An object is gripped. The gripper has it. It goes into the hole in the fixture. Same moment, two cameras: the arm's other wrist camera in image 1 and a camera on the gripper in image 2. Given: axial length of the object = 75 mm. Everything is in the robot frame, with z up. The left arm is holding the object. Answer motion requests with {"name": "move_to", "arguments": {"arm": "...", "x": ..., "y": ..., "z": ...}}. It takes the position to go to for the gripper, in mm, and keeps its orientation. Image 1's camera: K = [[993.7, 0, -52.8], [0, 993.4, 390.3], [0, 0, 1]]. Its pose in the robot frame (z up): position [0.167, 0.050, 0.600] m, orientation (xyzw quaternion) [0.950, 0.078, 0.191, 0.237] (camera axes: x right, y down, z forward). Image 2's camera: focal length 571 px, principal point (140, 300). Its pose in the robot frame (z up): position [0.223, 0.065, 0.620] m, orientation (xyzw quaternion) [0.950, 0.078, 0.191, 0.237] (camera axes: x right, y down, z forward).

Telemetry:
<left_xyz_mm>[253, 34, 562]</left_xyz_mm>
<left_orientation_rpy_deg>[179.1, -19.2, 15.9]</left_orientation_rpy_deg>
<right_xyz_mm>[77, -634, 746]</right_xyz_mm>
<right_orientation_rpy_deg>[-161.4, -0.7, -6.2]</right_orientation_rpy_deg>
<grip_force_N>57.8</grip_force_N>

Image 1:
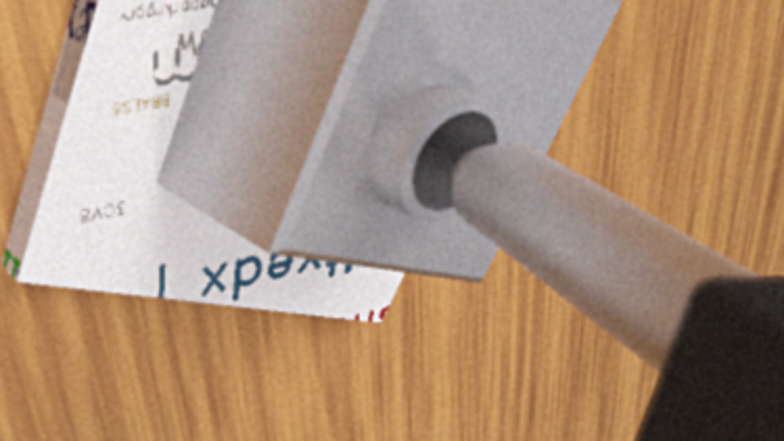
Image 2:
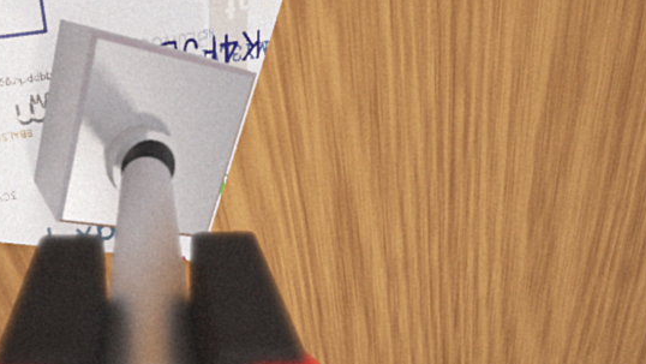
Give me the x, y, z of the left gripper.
[253, 34, 562]
